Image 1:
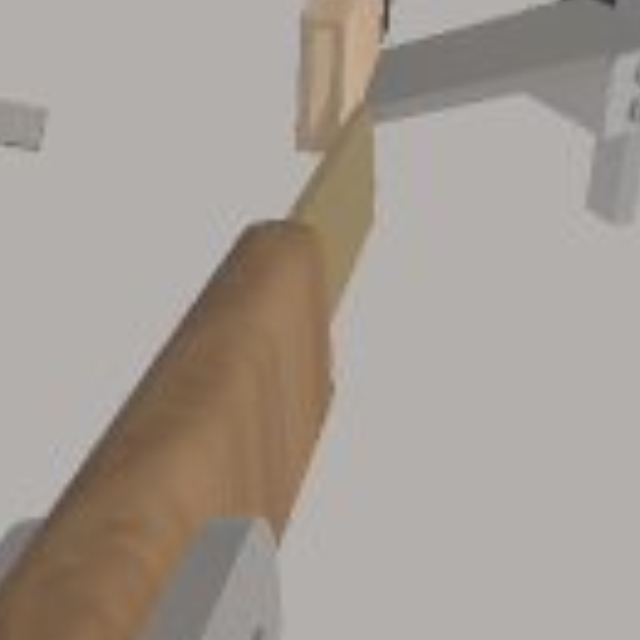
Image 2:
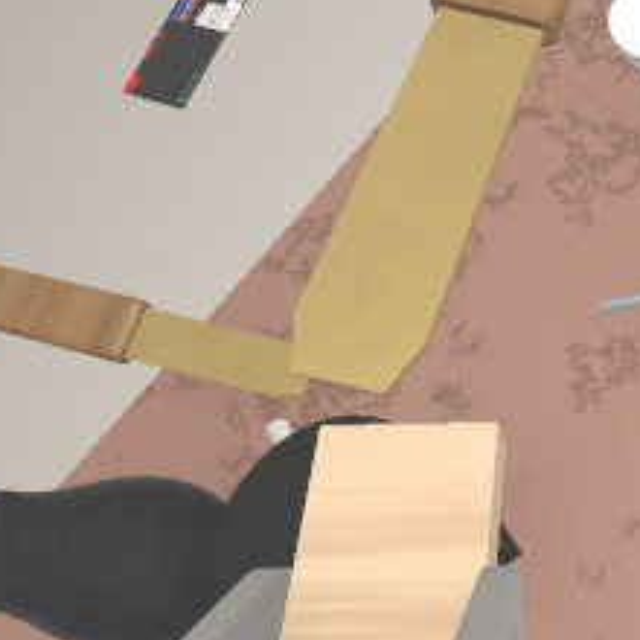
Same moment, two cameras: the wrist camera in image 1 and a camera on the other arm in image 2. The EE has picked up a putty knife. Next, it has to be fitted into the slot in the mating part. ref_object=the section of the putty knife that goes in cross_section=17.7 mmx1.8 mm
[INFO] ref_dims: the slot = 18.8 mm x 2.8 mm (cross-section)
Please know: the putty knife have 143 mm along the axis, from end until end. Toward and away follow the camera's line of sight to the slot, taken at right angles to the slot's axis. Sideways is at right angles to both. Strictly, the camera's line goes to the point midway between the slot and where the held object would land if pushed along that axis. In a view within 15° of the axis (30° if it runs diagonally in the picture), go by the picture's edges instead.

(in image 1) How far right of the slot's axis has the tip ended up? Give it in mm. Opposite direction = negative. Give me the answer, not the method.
10.3
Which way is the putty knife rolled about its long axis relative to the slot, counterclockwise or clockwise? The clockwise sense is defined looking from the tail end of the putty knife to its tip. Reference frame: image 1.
Counterclockwise
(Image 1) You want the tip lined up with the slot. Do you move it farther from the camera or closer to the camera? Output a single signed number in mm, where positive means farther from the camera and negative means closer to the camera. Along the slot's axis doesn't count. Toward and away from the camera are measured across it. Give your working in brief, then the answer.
Image 1: tip at (370, 151), slot at (321, 87)
Image 2: tip at (338, 384), slot at (415, 433)
Let g be the gap along the axis, d the offset away from image 1's camera, and s the offset to the right in image 1
s ≈ 10.3 mm
In image 1 it looks 5.9 mm out along the axis: 0.45 g + 0.89 d - 0.05 s = 5.9
In image 2 it looks 5.1 mm out along the axis: 0.91 g - 0.21 d + 0.35 s = 5.1
Solving: g = 3.0 mm, d = 5.7 mm
Answer: -5.7
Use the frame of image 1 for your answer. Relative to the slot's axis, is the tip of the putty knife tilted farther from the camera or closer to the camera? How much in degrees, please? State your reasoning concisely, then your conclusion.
Tip at (370, 151)
50 mm back along its center line: (317, 258)
If it were straight, that would be at (308, 339)
The difference has a component of 73.8 px closer to the camera
At about 7.01 px/mm, that's 73.8 / 7.01 = 10.5 mm
Its tail end leans asin(10.5 / 50) = 12° that way, so its tip points farther from the camera
Answer: 12° farther
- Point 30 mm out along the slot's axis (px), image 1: (279, 181)
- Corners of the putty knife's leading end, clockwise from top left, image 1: (366, 113), (371, 113), (375, 188), (369, 188)
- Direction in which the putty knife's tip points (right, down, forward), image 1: [0.03, -0.24, 0.97]
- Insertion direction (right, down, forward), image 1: [0.06, -0.44, 0.90]
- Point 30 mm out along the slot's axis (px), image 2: (438, 250)
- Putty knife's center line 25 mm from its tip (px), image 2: (404, 228)
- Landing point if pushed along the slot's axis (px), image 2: (334, 405)
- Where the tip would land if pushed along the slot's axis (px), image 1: (373, 142)
